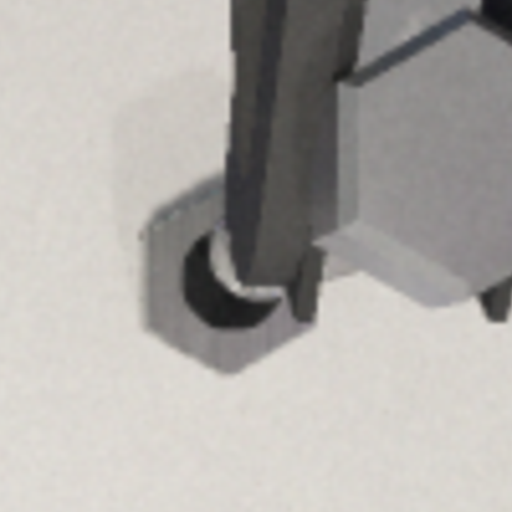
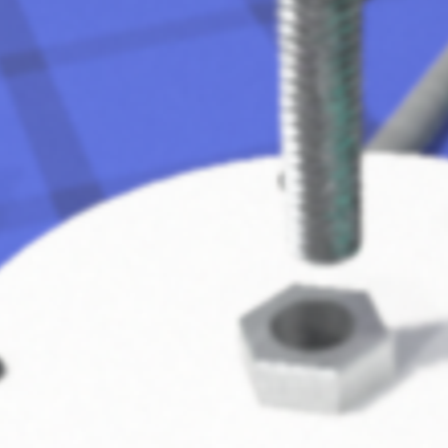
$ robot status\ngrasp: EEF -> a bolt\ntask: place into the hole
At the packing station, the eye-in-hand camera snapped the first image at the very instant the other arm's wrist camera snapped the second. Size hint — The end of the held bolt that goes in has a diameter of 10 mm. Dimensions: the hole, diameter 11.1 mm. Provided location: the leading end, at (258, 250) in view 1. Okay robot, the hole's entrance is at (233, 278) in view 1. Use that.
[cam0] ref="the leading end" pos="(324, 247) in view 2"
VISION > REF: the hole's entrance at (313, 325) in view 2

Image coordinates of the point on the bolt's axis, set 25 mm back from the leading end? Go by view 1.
(318, 223)
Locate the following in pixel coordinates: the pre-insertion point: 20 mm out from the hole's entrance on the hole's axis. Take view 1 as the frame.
(271, 268)
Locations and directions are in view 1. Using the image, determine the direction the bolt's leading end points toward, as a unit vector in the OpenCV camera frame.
[-0.02, -0.05, 1.00]
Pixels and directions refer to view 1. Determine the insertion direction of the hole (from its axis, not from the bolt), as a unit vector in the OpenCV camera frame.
[-0.02, -0.08, 1.00]
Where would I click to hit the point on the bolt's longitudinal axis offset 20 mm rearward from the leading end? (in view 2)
(322, 107)
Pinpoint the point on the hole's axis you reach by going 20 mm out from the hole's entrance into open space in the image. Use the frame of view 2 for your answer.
(305, 192)
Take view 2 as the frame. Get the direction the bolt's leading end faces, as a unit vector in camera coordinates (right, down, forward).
[-0.05, 0.79, 0.61]
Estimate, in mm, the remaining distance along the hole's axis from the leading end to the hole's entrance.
11.0 mm
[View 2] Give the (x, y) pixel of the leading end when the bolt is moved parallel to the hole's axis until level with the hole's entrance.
(328, 318)
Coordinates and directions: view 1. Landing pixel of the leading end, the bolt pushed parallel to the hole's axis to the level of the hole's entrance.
(238, 257)
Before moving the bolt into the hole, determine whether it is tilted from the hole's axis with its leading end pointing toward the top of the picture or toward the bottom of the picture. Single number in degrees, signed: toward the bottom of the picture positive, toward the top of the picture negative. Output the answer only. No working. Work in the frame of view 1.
2
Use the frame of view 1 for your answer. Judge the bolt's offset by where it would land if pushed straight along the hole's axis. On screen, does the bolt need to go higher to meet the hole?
No
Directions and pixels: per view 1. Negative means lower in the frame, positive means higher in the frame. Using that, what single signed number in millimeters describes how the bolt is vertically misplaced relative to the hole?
+2.2 mm
